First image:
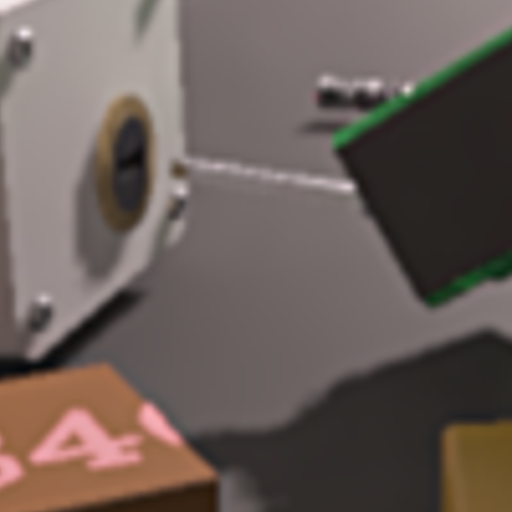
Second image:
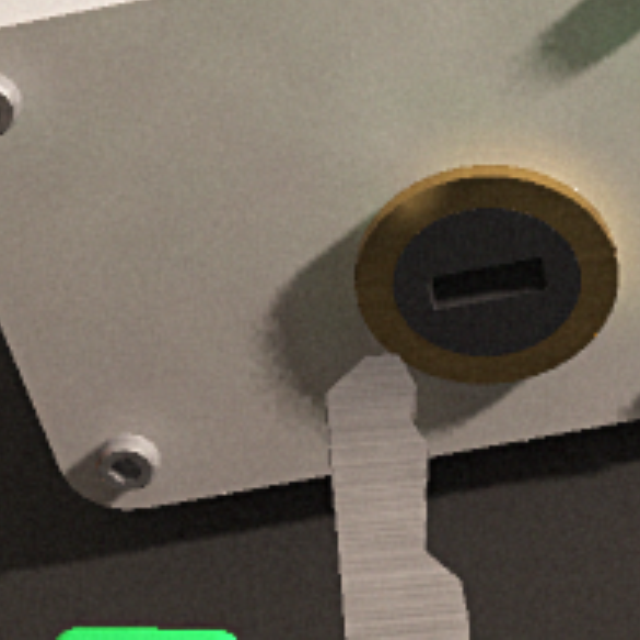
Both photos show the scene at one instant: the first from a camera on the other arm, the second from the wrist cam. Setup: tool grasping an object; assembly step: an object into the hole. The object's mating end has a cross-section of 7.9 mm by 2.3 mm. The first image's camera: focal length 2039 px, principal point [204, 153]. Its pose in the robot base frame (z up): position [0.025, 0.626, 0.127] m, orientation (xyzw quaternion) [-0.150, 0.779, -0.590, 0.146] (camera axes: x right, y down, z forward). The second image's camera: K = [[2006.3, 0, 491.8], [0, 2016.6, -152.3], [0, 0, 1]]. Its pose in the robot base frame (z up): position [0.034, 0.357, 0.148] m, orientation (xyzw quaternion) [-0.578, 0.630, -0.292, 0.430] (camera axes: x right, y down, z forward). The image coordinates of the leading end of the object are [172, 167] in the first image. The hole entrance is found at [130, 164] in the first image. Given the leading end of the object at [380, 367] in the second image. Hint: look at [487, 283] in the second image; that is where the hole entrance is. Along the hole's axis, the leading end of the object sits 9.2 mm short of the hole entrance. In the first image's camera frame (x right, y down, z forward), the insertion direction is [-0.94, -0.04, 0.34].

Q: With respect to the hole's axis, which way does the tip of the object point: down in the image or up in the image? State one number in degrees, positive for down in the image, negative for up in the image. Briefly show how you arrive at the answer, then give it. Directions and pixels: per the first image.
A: Tip at [172, 167]
20 mm back along its center line: [317, 190]
If it were straight, that would be at [315, 173]
The difference has a component of 16.6 px down in the image
At about 7.63 px/mm, that's 16.6 / 7.63 = 2.2 mm
Its tail end leans asin(2.2 / 20) = 6° that way, so its tip points up in the image
So: -6
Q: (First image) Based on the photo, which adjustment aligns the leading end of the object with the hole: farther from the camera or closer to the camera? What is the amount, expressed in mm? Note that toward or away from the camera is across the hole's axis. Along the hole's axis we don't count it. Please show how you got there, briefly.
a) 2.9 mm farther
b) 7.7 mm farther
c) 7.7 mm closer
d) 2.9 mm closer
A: The first image: tip at [172, 167], hole at [130, 164]
The second image: tip at [380, 367], hole at [487, 283]
Let g be the gap along the axis, d the offset away from the first image's camera, and s the offset downward in the first image
s ≈ 0.1 mm
In the first image it looks 5.6 mm out along the axis: 0.93 g + 0.38 d = 5.6
In the second image it looks -7.6 mm across the axis (right is positive): 0.99 d - 0.12 s = -7.6
Solving: g = 9.2 mm, d = -7.7 mm
So: b
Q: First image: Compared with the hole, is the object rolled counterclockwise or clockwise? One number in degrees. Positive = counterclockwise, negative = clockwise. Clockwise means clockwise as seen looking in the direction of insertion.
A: -13
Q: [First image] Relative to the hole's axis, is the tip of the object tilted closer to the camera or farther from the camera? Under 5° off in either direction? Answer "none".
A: Closer
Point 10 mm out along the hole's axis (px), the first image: [198, 167]
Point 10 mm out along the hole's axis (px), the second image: [491, 378]
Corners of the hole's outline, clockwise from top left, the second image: [425, 277], [540, 256], [548, 288], [434, 310]
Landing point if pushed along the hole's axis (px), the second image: [383, 280]
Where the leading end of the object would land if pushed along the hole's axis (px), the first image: [109, 164]
